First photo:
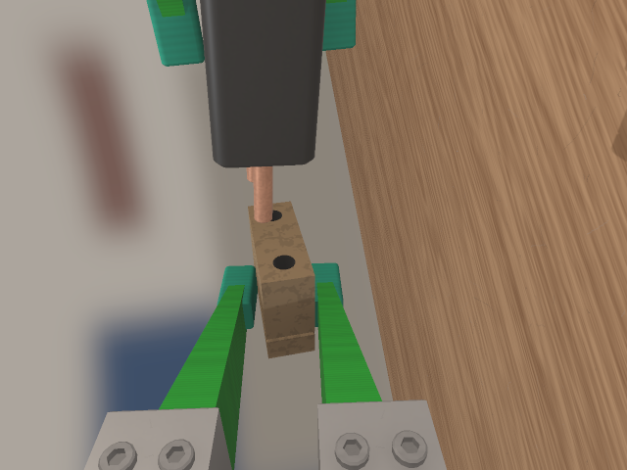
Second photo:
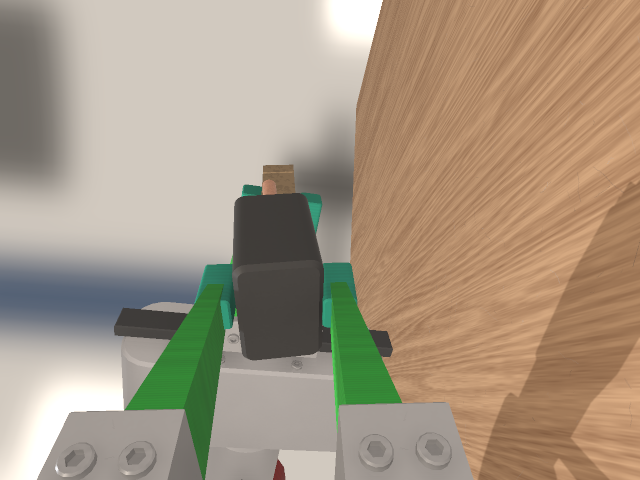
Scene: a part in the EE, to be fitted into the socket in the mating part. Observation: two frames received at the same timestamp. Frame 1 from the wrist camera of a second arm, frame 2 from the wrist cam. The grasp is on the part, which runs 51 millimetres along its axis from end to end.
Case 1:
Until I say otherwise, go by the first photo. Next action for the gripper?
Swing the part's rear end 4° to the left, pivoting on its leading end. Shift the part 3.9 mm to the right and 12.0 mm nearer to the camera. Then push it straight in.
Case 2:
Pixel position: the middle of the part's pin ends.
(258, 198)
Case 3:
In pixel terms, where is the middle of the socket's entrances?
(277, 237)
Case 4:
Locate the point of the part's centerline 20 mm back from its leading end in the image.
(257, 123)
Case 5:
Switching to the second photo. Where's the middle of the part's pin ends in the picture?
(270, 209)
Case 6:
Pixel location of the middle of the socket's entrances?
(280, 233)
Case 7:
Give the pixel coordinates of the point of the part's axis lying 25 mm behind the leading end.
(274, 254)
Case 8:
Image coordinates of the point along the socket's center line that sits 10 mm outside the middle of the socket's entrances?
(280, 249)
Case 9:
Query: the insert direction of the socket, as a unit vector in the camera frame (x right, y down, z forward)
[-0.08, -0.56, 0.82]
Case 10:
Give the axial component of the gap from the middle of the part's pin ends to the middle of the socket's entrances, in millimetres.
3.9
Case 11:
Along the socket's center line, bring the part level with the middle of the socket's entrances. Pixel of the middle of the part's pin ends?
(270, 204)
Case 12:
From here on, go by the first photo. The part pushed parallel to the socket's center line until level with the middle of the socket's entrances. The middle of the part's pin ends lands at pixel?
(260, 211)
